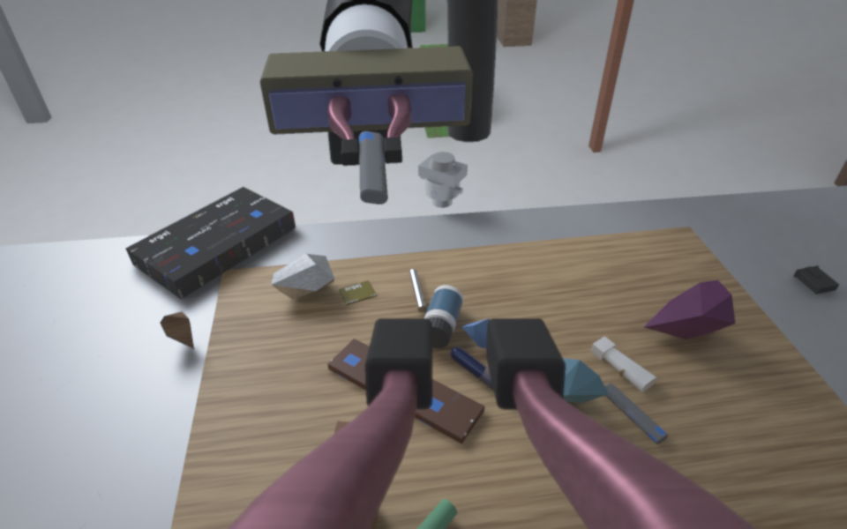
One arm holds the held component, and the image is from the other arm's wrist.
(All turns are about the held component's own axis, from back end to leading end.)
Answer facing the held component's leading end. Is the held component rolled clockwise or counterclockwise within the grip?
Clockwise
